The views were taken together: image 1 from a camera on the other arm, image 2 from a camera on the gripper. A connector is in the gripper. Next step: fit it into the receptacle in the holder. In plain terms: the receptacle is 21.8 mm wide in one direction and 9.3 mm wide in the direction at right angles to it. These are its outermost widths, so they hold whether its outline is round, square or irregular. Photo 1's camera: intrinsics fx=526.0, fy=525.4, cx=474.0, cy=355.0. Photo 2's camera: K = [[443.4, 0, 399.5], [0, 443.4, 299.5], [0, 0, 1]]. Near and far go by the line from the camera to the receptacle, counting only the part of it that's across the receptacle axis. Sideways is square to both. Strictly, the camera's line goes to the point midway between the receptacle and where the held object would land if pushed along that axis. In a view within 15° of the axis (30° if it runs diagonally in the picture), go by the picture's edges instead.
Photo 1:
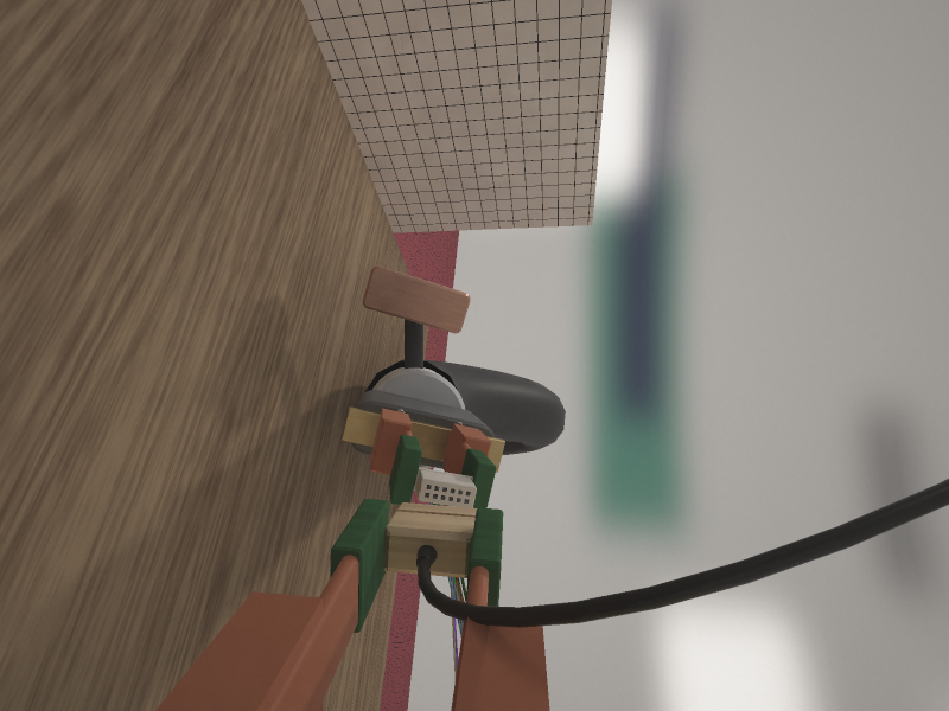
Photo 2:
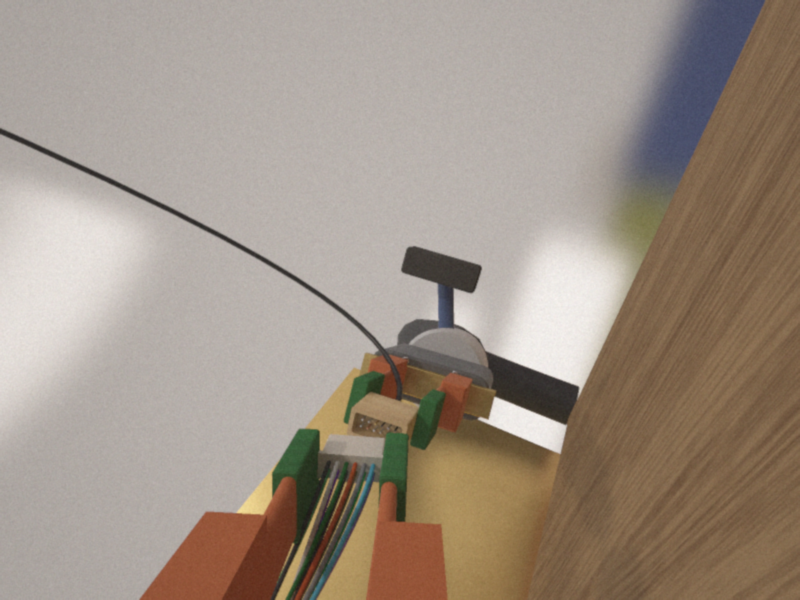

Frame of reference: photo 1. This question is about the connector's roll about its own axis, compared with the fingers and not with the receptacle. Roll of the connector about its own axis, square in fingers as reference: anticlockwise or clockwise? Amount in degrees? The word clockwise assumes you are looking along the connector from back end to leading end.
Clockwise, 1.5°
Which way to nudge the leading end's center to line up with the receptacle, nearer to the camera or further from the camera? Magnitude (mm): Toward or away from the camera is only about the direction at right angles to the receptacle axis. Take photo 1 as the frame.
Further, 3 mm
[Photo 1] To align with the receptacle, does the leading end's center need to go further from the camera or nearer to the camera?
Further
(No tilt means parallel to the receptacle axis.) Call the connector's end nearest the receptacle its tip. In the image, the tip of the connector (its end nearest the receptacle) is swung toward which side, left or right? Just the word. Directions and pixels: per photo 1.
right
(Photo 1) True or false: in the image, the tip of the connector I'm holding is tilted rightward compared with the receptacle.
True
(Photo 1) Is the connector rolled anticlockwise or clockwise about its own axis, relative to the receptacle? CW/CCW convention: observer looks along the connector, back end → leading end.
Anticlockwise
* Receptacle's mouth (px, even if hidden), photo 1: (438, 525)
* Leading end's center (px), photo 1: (447, 494)
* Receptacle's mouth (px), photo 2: (376, 429)
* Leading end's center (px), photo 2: (357, 446)
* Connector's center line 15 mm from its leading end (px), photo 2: (351, 467)
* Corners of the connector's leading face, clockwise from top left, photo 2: (329, 433), (385, 437), (384, 459), (328, 455)
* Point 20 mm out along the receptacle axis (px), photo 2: (359, 449)
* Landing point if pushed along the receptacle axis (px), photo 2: (377, 423)
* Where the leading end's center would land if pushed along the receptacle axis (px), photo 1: (439, 515)
